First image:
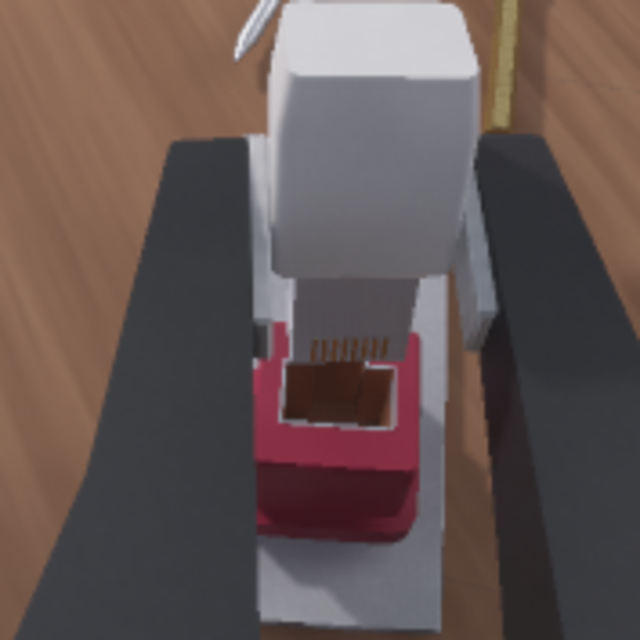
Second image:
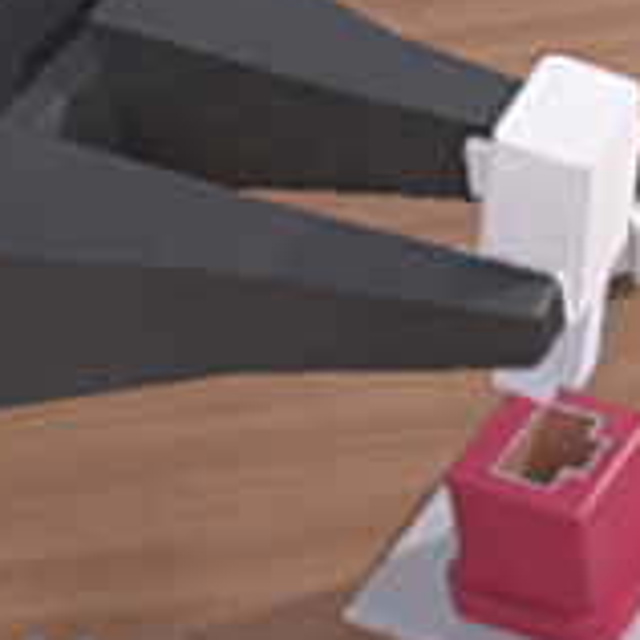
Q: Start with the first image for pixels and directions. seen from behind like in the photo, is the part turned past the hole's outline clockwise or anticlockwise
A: anticlockwise
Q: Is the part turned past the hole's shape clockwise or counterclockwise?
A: counterclockwise
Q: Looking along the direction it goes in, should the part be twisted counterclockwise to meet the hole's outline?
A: No.
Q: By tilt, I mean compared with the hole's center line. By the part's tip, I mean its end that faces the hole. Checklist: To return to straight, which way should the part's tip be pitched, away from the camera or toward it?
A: The tip should be pitched 12° away from the camera.
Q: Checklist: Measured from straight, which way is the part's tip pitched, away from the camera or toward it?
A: The tip is pitched 12° toward the camera.
